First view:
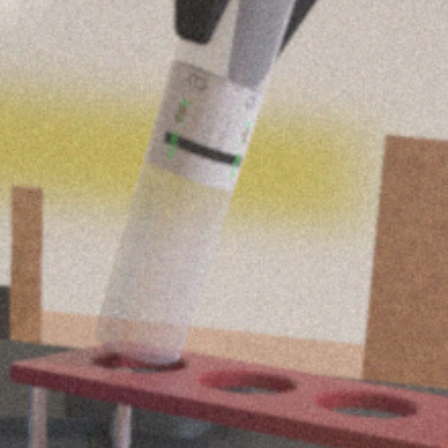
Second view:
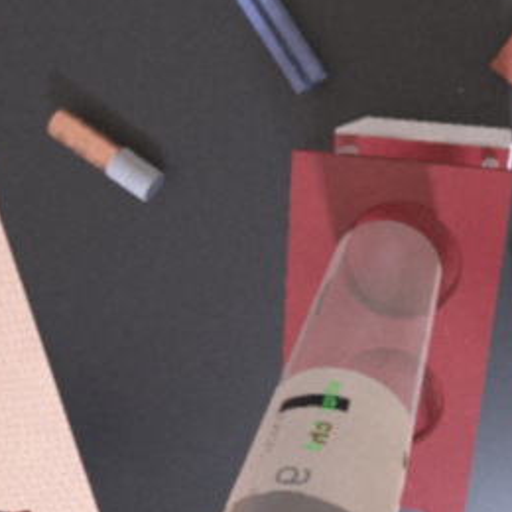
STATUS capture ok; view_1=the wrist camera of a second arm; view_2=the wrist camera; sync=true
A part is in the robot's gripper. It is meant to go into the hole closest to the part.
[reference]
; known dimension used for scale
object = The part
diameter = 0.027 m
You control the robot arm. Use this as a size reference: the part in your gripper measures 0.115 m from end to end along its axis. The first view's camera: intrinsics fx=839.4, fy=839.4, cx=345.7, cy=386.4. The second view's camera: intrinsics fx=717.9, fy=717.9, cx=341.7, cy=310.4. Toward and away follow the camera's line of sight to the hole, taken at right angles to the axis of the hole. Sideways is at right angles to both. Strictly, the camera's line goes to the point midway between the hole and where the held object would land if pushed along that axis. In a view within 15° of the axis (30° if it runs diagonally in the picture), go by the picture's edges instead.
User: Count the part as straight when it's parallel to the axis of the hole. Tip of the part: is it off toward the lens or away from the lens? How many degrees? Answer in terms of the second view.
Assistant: Toward the lens, 15°

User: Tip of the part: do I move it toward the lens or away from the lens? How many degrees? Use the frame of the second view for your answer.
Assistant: Away from the lens, 15°

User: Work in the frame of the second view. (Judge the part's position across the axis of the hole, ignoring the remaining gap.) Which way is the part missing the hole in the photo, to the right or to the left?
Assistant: It's missing it to the left.

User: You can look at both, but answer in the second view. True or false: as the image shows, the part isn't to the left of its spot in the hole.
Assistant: False

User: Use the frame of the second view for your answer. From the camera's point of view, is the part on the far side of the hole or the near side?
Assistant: The far side
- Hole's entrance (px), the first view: [140, 361]
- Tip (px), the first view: [136, 347]
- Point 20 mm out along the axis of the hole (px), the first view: [142, 299]
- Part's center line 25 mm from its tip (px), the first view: [159, 274]
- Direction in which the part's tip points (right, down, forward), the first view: [-0.35, 0.89, 0.30]
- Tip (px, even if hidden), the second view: [387, 266]
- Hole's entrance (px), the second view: [400, 262]
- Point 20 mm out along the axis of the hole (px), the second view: [389, 283]
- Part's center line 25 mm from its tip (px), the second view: [370, 324]
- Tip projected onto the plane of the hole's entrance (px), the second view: [390, 261]
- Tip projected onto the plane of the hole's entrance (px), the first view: [136, 362]

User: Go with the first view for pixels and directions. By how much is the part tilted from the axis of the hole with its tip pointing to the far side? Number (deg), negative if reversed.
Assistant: 9
